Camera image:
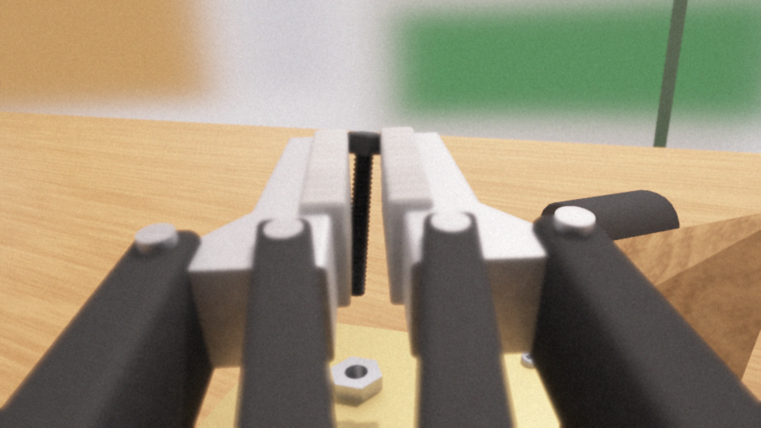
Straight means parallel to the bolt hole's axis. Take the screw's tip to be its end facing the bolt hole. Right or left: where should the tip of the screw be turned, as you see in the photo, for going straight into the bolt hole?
right
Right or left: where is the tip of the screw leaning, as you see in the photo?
left
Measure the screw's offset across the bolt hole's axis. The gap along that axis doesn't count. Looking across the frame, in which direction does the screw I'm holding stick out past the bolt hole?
To the right.
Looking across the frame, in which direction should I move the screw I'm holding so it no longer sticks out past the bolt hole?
To the left.
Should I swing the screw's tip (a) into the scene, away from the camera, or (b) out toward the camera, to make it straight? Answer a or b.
a
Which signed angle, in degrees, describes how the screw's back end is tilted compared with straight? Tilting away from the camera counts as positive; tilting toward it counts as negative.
+2.8°
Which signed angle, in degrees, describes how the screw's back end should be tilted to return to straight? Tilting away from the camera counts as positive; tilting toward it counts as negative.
-2.8°
